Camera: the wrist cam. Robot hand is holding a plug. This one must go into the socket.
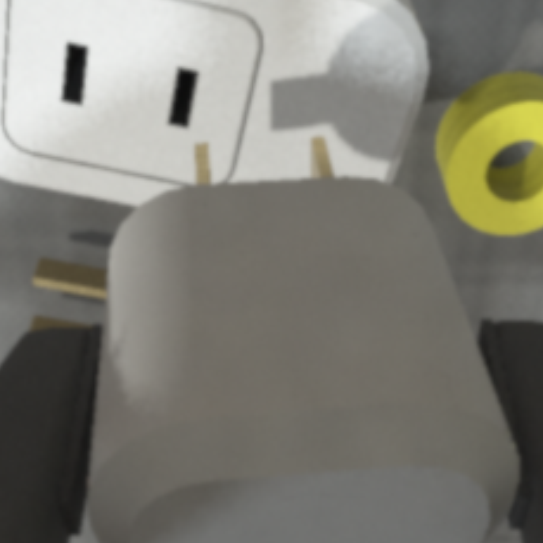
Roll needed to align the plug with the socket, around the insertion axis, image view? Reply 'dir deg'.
cw 15
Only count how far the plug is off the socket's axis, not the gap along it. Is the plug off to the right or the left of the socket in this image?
The right
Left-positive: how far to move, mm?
15.6 mm
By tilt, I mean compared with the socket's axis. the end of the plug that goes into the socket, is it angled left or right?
left
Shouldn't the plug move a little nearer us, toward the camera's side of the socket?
Yes
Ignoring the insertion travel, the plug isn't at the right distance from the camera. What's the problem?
It's too far from the camera.
